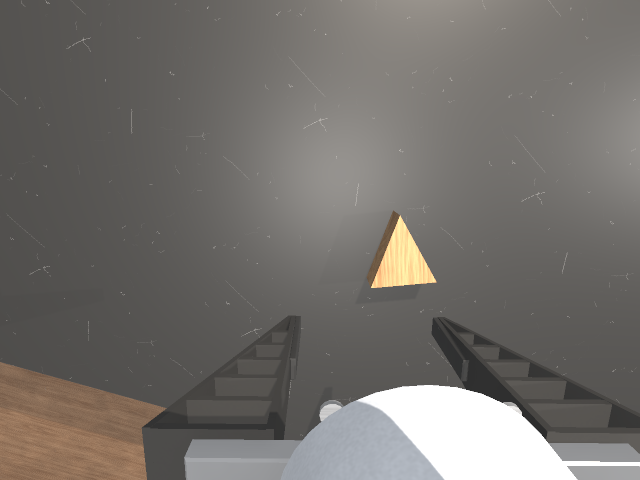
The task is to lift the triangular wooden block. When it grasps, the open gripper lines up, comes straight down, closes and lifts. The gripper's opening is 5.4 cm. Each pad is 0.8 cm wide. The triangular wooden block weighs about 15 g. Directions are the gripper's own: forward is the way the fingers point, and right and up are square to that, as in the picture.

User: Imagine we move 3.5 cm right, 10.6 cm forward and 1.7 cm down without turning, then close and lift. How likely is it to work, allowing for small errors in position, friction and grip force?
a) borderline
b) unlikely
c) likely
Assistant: a

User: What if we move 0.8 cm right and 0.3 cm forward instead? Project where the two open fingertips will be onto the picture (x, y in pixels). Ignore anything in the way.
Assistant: (319, 321) and (448, 322)

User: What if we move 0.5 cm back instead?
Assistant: (300, 329) and (435, 331)
